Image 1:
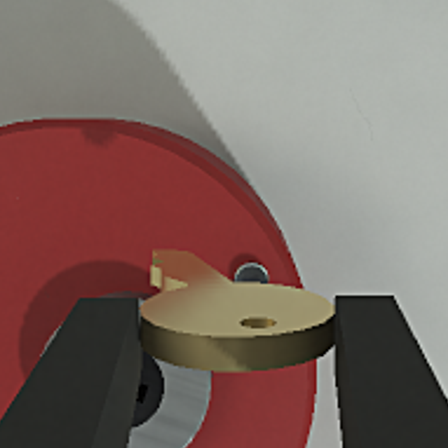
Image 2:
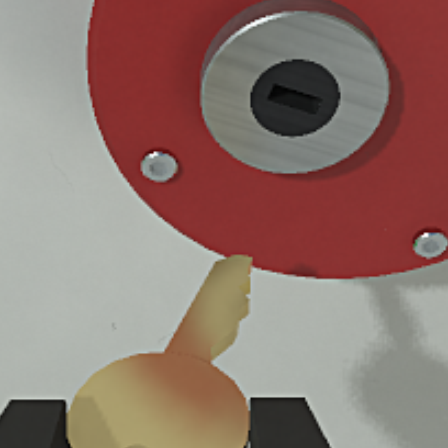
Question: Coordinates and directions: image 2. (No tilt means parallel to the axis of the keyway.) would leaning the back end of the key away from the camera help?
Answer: yes
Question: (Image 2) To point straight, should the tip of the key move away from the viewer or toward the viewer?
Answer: toward
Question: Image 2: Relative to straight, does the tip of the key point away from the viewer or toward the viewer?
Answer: away
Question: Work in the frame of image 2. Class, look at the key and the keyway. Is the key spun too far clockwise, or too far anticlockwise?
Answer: anticlockwise
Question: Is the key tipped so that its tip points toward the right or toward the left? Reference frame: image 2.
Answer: Its tip points toward the right.
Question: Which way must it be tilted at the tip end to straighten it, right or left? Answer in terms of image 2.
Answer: left
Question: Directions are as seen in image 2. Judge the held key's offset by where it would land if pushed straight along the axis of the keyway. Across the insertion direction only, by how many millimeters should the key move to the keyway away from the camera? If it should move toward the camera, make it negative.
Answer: -21.5 mm
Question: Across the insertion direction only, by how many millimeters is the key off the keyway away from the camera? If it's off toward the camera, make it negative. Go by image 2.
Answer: +21.5 mm
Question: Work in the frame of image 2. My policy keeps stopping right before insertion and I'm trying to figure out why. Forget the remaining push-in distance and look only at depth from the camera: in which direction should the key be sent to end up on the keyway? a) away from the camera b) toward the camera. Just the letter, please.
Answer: b
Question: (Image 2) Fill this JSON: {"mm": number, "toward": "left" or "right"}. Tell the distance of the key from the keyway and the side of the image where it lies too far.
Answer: {"mm": 10.2, "toward": "left"}
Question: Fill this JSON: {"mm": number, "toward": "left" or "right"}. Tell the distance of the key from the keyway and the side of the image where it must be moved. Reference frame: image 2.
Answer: {"mm": 10.2, "toward": "right"}
